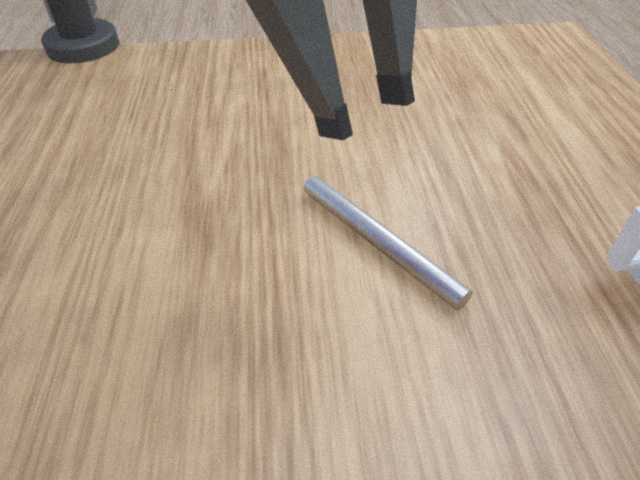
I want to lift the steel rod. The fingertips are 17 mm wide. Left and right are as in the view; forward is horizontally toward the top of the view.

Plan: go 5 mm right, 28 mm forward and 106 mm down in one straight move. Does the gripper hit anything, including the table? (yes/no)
no
